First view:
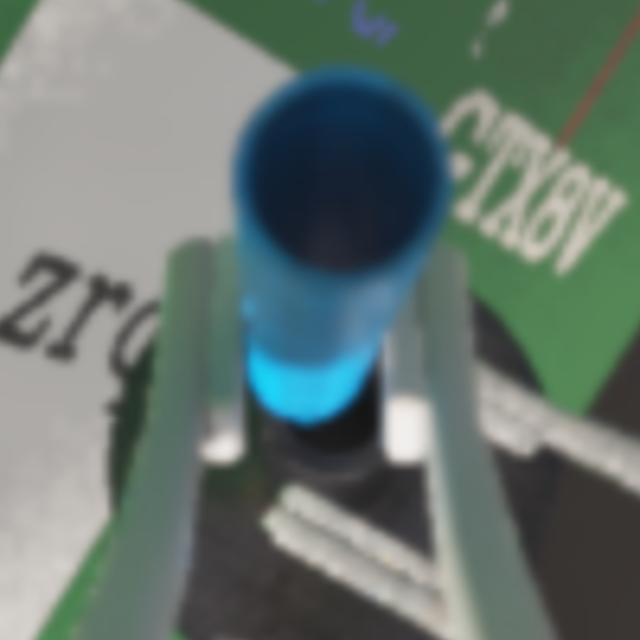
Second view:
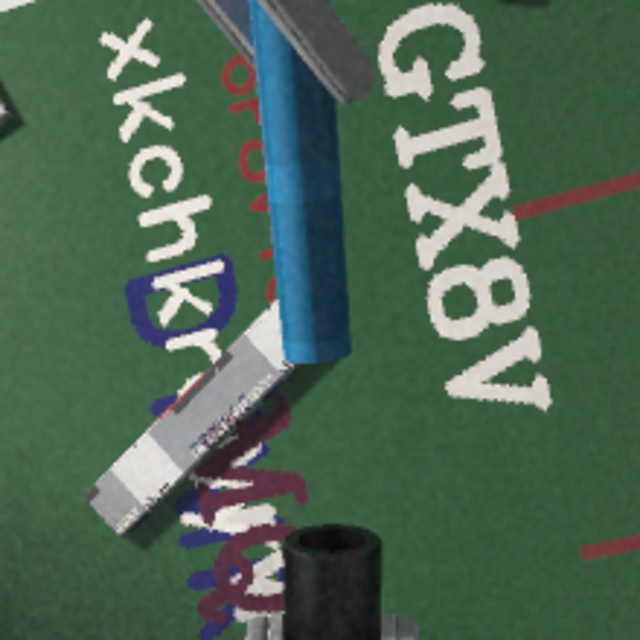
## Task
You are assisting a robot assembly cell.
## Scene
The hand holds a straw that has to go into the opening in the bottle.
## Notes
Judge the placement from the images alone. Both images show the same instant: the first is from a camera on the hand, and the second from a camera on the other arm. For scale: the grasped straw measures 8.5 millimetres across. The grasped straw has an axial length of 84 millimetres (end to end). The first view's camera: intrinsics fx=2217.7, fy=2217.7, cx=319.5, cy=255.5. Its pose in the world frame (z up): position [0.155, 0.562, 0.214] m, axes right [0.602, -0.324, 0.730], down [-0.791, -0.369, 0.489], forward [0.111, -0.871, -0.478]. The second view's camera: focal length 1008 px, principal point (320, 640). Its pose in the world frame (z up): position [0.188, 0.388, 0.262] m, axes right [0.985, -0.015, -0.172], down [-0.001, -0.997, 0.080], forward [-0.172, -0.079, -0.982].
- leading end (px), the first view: (306, 362)
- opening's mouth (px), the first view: (336, 402)
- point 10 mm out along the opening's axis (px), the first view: (337, 382)
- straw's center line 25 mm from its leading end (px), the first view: (312, 329)
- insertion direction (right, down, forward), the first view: [0.00, 0.23, 0.97]
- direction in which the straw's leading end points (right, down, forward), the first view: [-0.02, 0.13, 0.99]
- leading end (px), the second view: (317, 354)
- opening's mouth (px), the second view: (332, 539)
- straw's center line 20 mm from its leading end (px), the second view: (303, 177)
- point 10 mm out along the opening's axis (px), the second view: (333, 466)
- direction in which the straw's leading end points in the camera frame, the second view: [0.08, 0.87, 0.49]
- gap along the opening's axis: 23.7 mm
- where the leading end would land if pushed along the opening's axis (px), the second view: (318, 535)
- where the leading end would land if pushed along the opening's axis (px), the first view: (307, 412)
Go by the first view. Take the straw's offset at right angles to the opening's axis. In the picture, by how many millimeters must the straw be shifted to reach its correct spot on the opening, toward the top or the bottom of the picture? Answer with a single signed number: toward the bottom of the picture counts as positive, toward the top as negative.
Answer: -0.9 mm
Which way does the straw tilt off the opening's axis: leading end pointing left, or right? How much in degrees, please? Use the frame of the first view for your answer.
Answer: 1° left
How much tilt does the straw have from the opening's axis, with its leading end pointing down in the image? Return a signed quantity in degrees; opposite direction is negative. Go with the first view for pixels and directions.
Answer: -6
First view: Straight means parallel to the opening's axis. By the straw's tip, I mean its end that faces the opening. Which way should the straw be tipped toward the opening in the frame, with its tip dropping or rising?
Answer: dropping
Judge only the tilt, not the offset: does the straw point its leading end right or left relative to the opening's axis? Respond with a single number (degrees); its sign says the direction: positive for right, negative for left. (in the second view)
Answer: 4
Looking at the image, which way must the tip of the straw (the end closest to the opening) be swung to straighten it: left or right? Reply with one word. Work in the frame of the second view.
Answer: left
